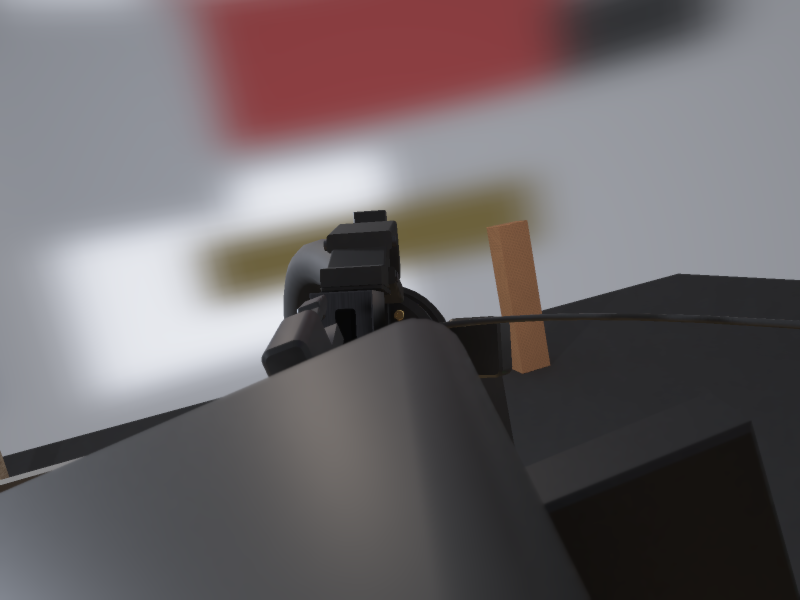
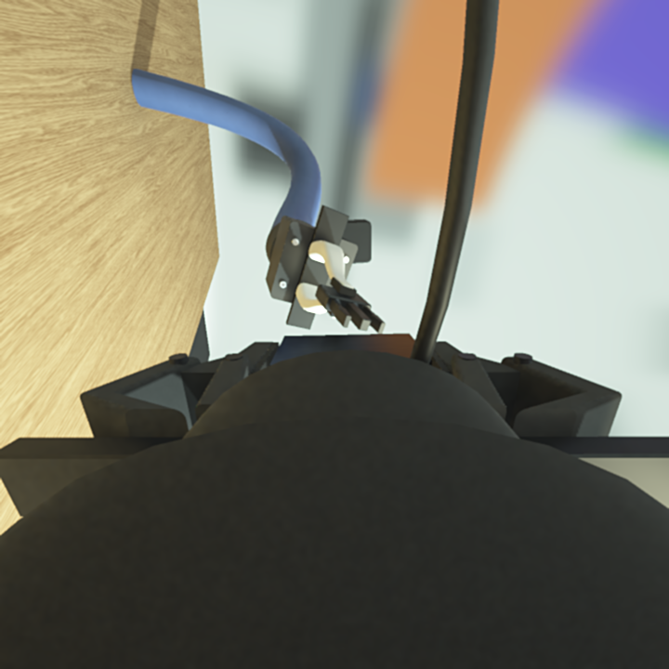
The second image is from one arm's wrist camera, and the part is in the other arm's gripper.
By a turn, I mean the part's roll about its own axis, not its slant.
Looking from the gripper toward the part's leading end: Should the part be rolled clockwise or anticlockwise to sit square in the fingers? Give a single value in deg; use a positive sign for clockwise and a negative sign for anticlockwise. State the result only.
-3
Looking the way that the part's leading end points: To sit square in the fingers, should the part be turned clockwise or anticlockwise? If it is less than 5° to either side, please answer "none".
none
